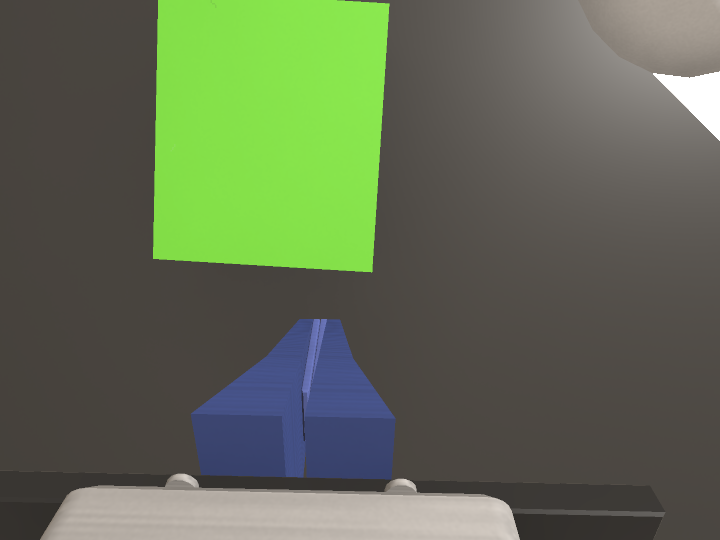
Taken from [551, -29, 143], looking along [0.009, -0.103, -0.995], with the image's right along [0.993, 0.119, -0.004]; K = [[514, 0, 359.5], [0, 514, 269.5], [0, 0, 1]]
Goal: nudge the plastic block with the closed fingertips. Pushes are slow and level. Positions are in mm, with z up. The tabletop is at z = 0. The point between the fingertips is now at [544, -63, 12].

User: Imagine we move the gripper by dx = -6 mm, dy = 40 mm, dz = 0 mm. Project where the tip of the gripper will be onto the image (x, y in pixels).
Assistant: [314, 185]

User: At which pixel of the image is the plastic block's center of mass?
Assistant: [278, 143]

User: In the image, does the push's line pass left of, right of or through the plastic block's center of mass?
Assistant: Right of it

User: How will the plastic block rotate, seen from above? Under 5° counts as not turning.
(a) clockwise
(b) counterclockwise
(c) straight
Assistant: b
